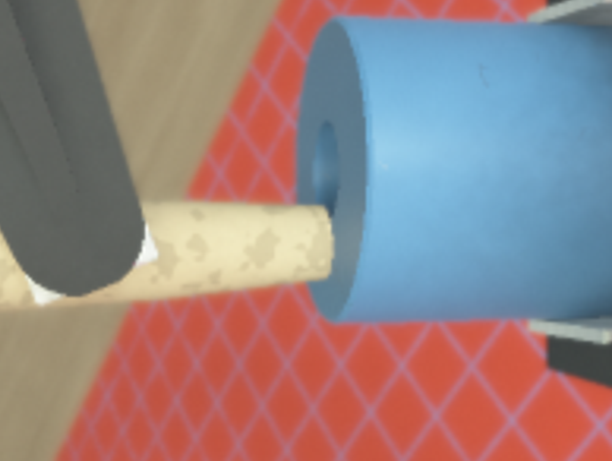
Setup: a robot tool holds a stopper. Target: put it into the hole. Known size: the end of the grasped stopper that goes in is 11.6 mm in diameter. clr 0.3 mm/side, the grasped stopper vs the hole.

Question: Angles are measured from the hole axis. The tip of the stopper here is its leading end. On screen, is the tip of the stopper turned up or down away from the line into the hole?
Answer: up
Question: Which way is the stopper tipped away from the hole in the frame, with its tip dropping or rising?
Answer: rising
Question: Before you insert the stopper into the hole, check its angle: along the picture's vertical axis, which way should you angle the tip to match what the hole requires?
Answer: Down
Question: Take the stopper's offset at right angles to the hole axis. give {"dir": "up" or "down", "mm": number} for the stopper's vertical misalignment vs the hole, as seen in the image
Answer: {"dir": "down", "mm": 8}
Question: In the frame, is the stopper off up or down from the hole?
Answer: down
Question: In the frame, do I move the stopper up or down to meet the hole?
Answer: up
